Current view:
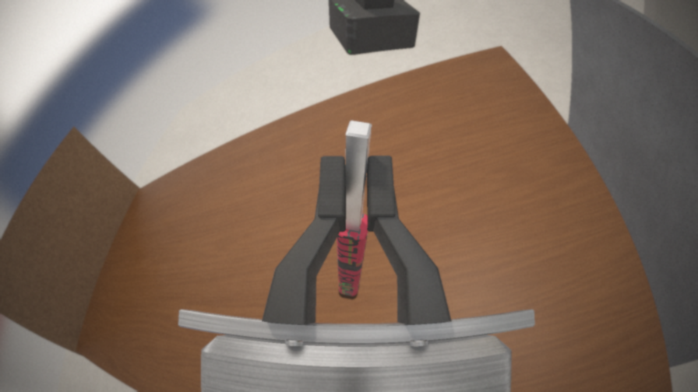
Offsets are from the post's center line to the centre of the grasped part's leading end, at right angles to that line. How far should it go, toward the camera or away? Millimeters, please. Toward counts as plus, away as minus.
+3.4 mm

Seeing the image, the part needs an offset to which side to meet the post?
The left

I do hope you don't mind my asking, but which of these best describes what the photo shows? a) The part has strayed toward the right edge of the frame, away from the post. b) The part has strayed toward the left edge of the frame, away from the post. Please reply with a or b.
a

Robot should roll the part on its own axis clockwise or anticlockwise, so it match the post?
clockwise

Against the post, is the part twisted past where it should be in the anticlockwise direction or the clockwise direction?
anticlockwise

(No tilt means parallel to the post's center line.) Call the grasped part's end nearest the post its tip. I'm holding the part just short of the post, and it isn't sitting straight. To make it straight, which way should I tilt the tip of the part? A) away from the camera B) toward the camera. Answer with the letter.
B

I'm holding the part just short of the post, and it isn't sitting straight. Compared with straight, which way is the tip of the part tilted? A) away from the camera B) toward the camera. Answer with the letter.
A

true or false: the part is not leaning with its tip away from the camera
false
